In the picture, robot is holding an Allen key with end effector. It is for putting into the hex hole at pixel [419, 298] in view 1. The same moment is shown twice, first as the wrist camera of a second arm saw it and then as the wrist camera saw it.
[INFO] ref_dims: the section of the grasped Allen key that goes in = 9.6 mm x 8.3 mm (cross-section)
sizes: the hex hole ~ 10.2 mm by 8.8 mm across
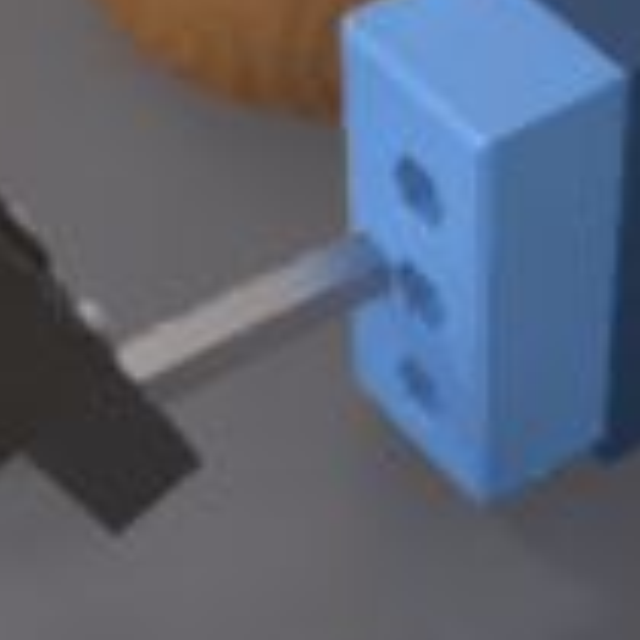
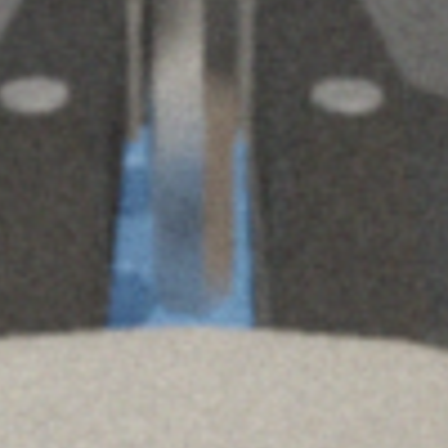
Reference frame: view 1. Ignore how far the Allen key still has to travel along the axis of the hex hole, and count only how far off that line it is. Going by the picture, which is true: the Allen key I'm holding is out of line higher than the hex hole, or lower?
higher
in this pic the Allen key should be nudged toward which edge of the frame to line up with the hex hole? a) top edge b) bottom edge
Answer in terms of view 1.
b
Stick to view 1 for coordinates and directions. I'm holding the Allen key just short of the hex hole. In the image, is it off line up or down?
up
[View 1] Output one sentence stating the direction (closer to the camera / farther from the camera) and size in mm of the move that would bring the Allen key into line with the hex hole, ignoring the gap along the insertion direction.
Move it 6.1 mm closer to the camera.
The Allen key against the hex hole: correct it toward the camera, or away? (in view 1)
toward the camera
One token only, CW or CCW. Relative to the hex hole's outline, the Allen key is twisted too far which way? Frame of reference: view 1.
CW
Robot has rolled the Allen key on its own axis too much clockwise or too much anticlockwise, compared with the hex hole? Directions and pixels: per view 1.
clockwise
